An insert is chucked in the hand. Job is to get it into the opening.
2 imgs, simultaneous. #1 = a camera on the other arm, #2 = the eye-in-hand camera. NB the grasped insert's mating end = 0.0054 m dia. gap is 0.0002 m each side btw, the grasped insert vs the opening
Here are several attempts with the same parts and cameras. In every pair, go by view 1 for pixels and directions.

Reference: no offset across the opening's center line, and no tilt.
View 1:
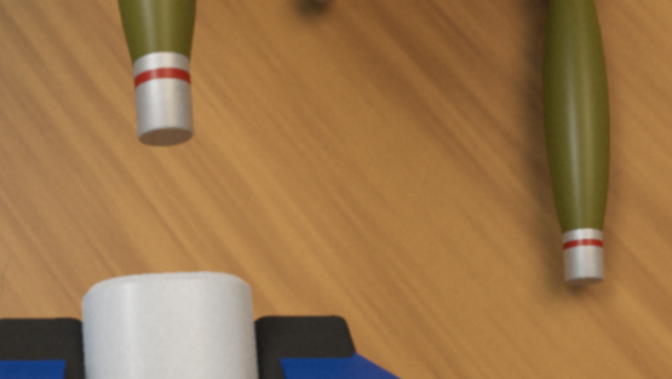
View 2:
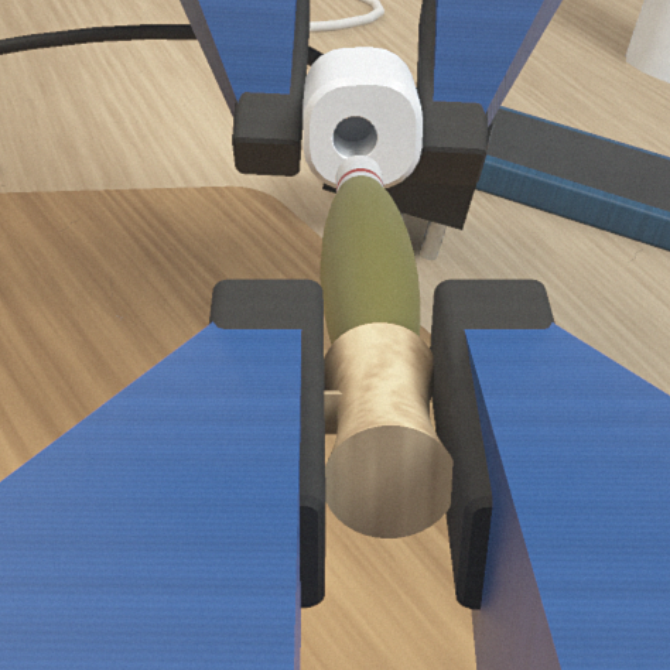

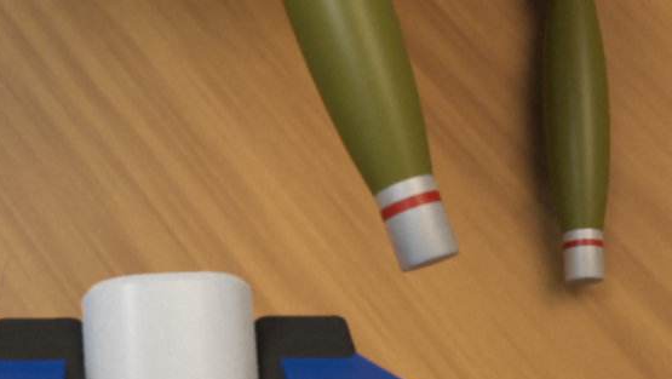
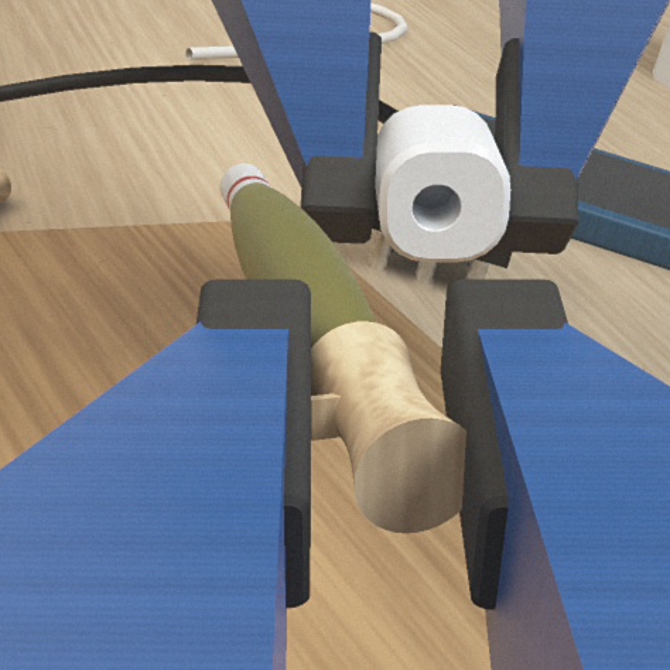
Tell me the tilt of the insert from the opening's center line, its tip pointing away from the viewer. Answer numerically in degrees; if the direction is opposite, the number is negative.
3.9
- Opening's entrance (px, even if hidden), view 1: (175, 289)
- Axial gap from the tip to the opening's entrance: 1 mm
